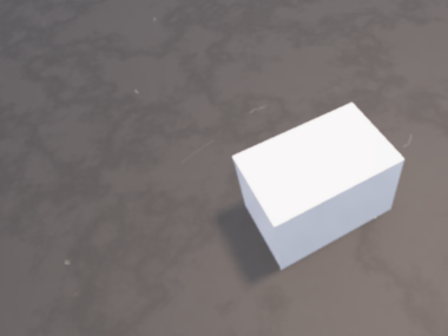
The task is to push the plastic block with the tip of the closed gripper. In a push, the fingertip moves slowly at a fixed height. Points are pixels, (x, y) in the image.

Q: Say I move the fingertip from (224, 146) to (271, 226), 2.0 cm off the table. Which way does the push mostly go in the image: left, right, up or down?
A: down

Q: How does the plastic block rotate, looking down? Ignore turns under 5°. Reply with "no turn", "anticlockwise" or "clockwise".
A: anticlockwise
